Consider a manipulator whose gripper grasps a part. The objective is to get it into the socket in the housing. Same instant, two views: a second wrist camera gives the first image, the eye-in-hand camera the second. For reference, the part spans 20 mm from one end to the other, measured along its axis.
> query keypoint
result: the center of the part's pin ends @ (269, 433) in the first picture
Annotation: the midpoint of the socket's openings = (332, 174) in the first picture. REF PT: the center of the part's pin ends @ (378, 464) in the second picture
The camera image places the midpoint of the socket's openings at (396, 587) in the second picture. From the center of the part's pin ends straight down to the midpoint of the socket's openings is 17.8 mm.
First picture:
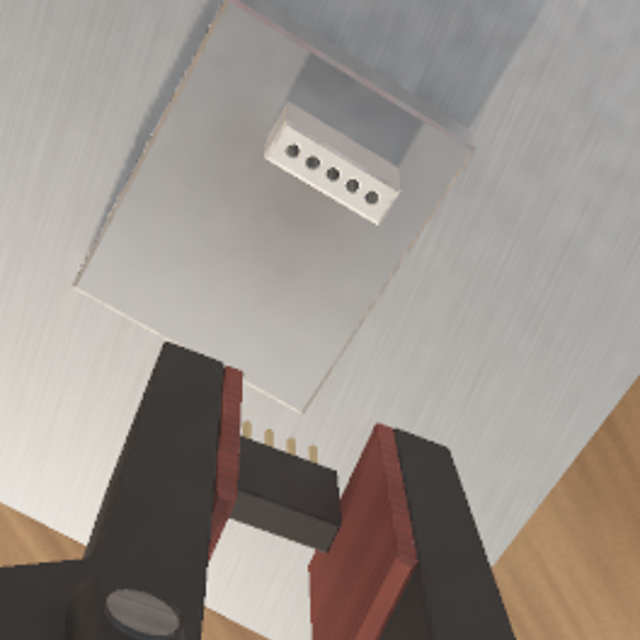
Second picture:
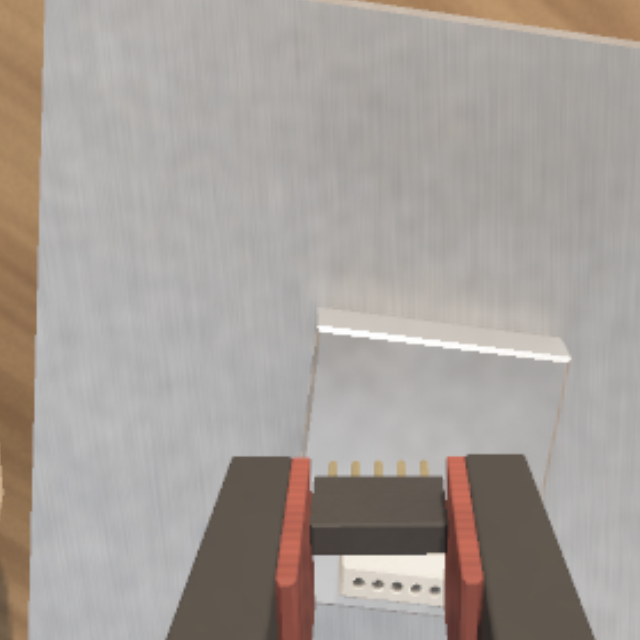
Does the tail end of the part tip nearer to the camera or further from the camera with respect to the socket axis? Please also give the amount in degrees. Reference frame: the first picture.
nearer, 1°
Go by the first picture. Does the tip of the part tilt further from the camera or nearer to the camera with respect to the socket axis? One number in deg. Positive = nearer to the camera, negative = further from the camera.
-1
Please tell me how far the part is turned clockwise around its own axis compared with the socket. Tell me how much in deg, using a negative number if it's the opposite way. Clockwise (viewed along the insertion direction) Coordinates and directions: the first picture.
-8
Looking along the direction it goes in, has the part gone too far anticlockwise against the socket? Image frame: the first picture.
Yes
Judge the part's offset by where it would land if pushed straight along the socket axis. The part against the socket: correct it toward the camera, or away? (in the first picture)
toward the camera
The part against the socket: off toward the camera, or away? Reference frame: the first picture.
away
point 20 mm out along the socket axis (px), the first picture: (333, 226)
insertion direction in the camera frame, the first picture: [0.03, -0.48, 0.88]
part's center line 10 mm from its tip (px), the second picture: (378, 500)
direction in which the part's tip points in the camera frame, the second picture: [0.00, -0.47, 0.88]
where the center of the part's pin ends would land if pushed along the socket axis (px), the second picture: (374, 413)
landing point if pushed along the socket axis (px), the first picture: (274, 370)
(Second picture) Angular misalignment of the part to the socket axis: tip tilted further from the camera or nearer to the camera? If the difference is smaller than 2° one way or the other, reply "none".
none
